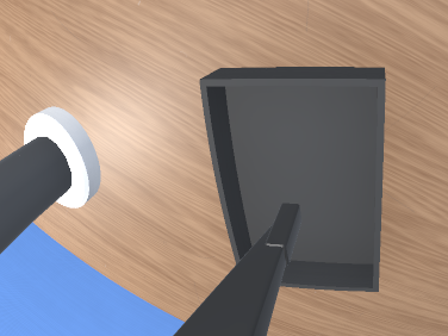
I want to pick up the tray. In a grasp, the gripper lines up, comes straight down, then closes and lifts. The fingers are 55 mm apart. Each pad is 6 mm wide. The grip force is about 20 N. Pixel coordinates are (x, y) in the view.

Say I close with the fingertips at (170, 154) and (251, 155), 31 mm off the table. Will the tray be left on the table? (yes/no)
yes
